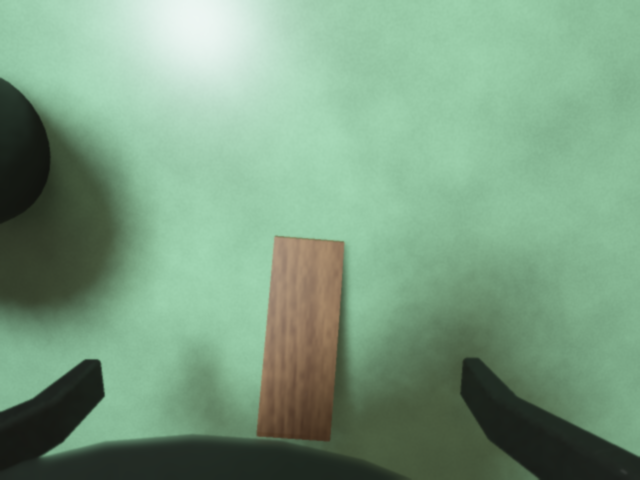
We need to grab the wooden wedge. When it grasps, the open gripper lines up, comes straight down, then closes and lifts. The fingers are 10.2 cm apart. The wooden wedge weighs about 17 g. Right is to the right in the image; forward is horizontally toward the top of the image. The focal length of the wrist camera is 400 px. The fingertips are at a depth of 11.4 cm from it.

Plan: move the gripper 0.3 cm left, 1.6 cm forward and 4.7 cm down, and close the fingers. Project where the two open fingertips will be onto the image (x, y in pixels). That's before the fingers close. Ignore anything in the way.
(153, 276) and (414, 275)

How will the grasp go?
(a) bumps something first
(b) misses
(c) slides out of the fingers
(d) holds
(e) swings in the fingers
d

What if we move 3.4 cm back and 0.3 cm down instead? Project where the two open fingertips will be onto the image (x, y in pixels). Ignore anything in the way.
(120, 473) and (449, 471)

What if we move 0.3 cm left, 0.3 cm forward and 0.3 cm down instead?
(95, 365) and (447, 364)

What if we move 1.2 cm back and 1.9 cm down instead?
(136, 380) and (438, 379)

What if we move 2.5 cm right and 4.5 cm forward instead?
(180, 220) and (568, 220)
